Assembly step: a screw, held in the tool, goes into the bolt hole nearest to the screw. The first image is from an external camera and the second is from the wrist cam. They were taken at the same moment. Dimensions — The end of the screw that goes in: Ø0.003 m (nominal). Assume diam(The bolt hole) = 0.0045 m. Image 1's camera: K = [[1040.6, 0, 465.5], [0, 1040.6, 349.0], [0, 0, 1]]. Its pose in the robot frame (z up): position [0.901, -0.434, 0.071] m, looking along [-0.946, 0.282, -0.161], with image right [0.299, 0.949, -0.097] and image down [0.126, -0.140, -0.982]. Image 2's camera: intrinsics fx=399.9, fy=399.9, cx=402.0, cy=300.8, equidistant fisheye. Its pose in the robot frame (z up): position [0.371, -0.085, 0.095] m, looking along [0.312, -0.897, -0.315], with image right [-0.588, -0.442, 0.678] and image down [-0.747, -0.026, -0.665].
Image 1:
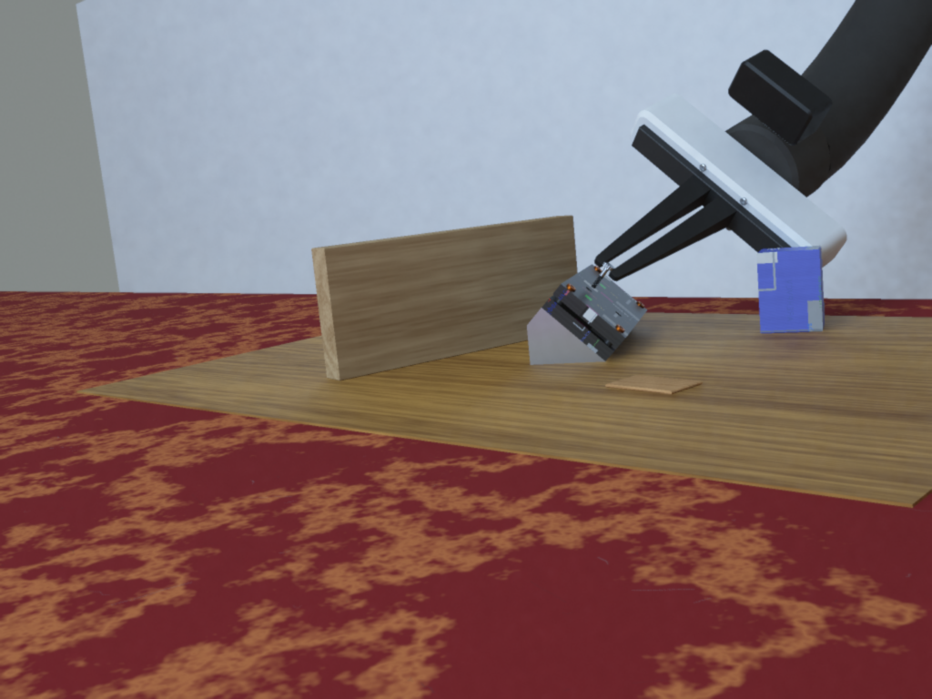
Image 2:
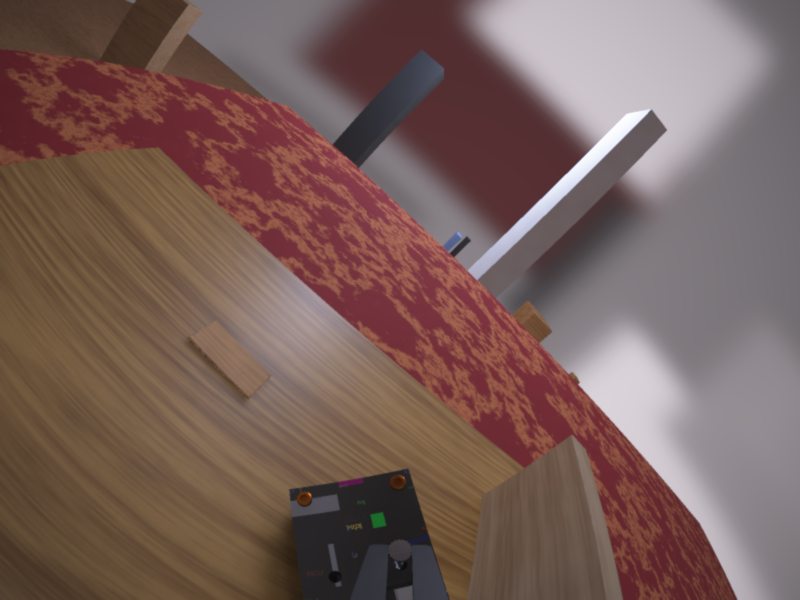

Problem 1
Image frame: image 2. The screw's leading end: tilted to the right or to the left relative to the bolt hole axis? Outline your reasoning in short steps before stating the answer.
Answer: Leading end at [398, 564]
10 mm back along its center line: [399, 556]
If it were straight, that would be at [398, 557]
The difference has a component of 1.2 px to the right
At about 3.25 px/mm, that's 1.2 / 3.25 = 0.4 mm
Its rear end leans asin(0.4 / 10) = 2° that way, so its leading end points to the left
So: Left
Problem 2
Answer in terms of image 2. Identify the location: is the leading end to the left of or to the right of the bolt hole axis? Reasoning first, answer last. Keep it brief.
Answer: Leading end at [398, 564], bolt hole at [400, 564]
Gap along the axis ≈ 2.4 mm
Pushed straight in, it lands at [398, 566]
Its miss has a component of 2.6 px to the left
Scale that way ≈ 2.99 px/mm
Offset = 2.6 / 2.99 = 0.9 mm
So: Left
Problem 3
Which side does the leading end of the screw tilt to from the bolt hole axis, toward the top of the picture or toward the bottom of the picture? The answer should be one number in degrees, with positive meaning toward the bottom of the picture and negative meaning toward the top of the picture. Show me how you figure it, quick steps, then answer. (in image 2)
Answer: Leading end at [398, 564]
10 mm back along its center line: [399, 556]
If it were straight, that would be at [398, 557]
The difference has a component of 1.2 px toward the top of the picture
At about 2.93 px/mm, that's 1.2 / 2.93 = 0.4 mm
Its rear end leans asin(0.4 / 10) = 2° that way, so its leading end points toward the bottom of the picture
So: 2
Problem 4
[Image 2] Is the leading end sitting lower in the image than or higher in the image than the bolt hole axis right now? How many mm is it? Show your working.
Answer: Leading end at [398, 564], bolt hole at [400, 564]
Gap along the axis ≈ 2.4 mm
Pushed straight in, it lands at [398, 566]
Its miss has a component of 2.0 px toward the bottom of the picture
Scale that way ≈ 2.7 px/mm
Offset = 2.0 / 2.7 = 0.7 mm
So: Lower, 0.7 mm
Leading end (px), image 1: [593, 287]
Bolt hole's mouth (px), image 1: [588, 289]
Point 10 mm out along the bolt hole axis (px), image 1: [599, 276]
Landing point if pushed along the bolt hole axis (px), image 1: [590, 290]
